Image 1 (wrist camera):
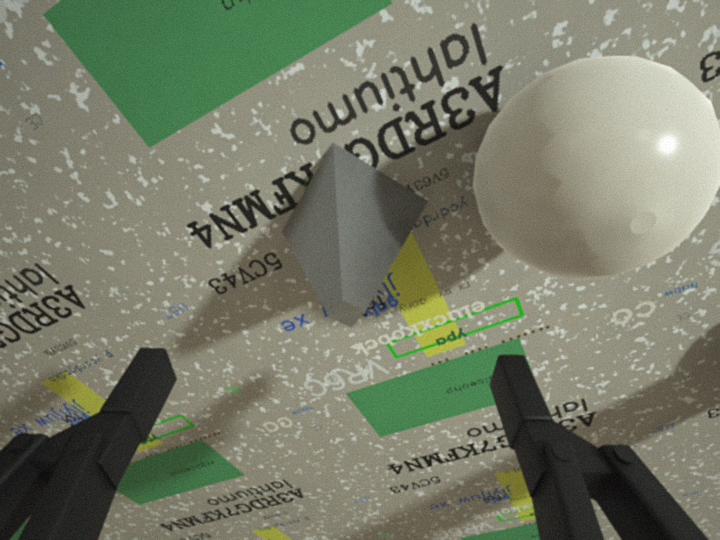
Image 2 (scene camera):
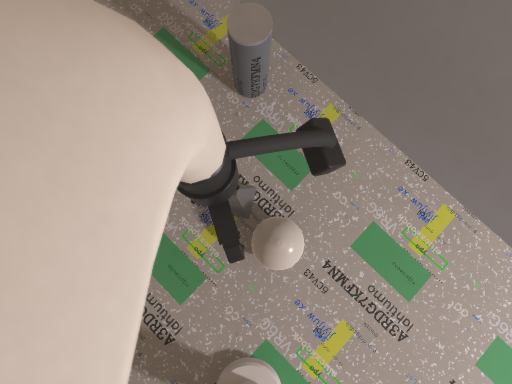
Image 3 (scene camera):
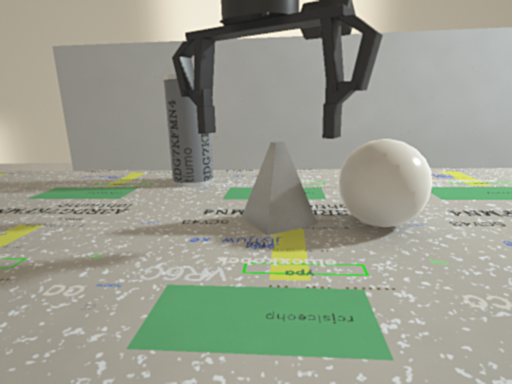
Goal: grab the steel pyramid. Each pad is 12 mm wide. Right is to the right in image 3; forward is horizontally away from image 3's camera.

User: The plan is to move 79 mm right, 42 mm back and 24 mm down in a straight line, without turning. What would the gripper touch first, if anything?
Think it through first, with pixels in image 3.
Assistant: Path of the gripper's tip: (262, 135) to (380, 174)
Height above the table: 76 mm to 51 mm
After 56 mm, a finger hits the steel pyramid at (271, 151).
Answer: The steel pyramid
